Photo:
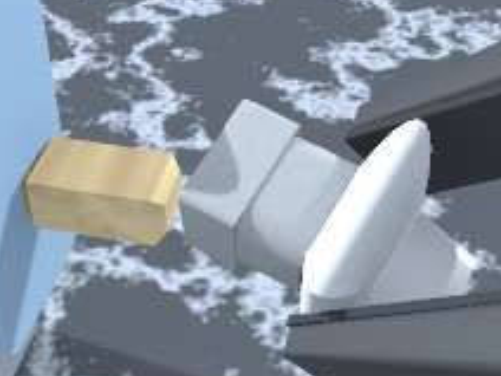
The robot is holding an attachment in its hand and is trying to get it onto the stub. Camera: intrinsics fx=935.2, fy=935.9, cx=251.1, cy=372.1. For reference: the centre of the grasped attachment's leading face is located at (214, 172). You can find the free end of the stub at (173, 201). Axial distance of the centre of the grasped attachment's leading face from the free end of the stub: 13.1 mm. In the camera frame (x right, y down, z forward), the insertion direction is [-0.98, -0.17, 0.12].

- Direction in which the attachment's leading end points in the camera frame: [-0.86, -0.47, 0.18]
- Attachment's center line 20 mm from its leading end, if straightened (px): (348, 192)
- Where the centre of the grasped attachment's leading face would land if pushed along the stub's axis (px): (128, 159)

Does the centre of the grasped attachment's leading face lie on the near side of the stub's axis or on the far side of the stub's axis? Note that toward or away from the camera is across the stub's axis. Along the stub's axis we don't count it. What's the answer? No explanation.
Near side

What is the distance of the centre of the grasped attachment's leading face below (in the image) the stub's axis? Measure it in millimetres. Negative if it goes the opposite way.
-6

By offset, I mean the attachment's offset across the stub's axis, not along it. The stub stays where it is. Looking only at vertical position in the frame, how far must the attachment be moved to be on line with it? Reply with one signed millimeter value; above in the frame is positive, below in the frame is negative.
-6 mm

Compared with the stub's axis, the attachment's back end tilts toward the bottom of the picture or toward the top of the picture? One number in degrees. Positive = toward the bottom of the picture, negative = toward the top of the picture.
+18

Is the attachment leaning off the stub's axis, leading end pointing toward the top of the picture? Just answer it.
Yes

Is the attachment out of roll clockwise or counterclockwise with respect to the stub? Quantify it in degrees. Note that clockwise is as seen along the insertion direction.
22° counterclockwise

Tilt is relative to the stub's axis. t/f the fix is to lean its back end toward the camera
false

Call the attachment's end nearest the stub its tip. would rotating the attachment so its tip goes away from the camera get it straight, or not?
no
